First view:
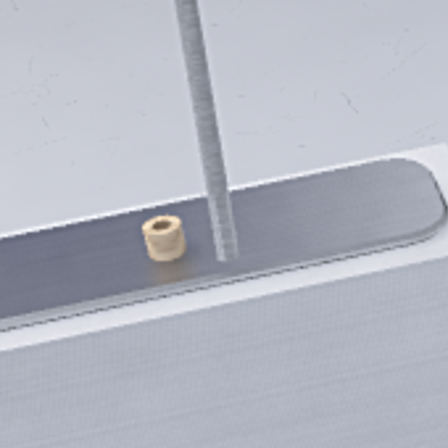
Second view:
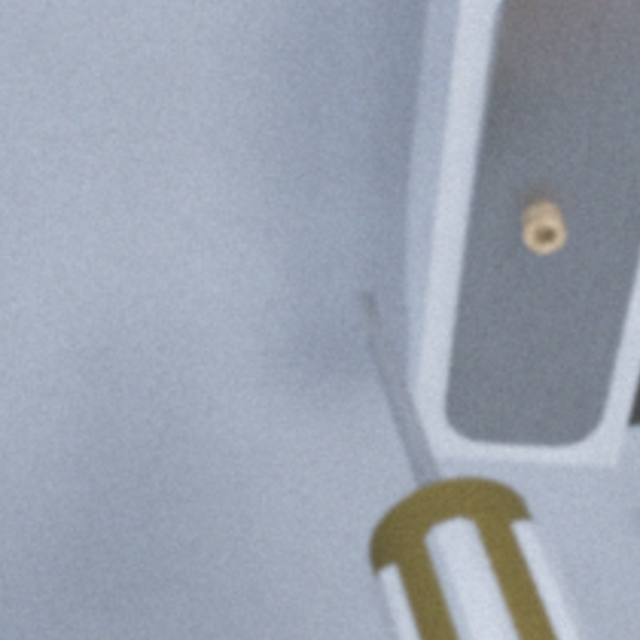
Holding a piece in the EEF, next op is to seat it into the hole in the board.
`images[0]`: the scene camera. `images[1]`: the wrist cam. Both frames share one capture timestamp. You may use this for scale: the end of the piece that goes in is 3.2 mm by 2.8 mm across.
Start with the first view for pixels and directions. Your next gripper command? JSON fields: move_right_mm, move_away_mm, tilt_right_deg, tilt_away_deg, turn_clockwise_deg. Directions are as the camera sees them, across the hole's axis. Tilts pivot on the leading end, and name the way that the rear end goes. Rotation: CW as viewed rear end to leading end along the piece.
{"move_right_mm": -8.7, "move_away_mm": 26.3, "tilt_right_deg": -3, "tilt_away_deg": -13, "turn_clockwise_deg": 10}
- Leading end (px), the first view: [228, 259]
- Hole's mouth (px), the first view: [161, 225]
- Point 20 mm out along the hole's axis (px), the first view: [134, 112]
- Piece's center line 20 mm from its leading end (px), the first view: [206, 125]
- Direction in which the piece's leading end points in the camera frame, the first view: [0.11, 0.93, 0.35]
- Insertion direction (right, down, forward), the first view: [0.11, 0.82, 0.56]
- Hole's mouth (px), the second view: [545, 235]
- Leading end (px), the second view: [363, 299]
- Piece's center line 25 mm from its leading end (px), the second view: [403, 409]
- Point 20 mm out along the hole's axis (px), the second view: [559, 309]
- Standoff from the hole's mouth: 6.5 mm
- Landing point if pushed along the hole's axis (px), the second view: [364, 276]
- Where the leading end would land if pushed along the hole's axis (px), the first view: [236, 296]
